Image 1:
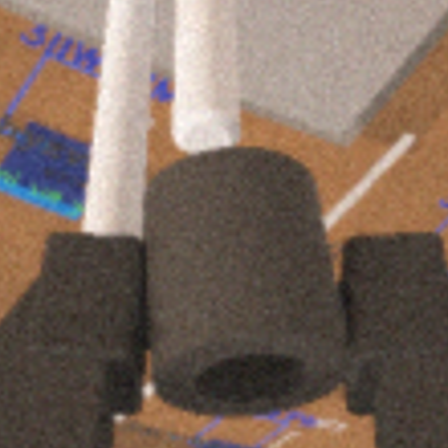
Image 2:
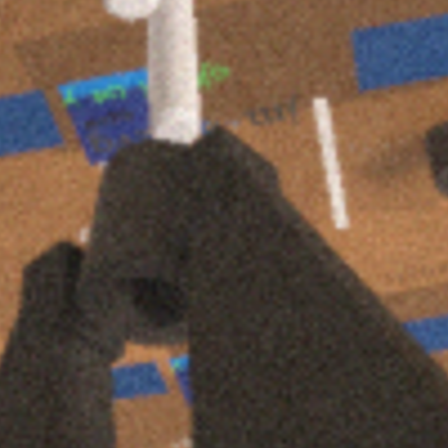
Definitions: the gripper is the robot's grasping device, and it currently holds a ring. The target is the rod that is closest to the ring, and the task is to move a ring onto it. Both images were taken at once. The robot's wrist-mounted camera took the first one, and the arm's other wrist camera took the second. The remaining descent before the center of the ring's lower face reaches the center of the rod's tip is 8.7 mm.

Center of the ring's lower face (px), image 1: (229, 197)
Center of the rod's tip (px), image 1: (207, 139)
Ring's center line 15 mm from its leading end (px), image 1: (245, 323)
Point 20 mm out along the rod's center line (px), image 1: (209, 285)
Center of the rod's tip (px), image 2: (174, 133)
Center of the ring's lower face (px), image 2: (165, 185)
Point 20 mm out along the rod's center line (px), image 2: (178, 239)
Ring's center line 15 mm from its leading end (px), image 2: (152, 267)
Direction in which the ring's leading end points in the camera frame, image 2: [0.12, -0.70, 0.70]
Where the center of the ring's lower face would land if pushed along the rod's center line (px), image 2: (164, 141)
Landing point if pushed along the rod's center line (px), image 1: (227, 138)
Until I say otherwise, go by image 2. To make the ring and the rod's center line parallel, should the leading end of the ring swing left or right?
Left
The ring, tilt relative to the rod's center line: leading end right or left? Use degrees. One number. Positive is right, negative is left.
6.8
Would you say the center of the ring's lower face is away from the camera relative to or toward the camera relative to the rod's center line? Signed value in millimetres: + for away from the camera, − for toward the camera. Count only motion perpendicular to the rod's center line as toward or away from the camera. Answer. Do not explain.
1.6
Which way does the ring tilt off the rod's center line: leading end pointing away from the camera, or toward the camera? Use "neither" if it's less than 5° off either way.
neither
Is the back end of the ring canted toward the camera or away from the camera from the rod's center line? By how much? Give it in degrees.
1.4° toward
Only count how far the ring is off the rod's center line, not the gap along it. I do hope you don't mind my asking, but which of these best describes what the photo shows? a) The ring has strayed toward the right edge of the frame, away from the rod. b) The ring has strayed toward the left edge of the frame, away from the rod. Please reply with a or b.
b
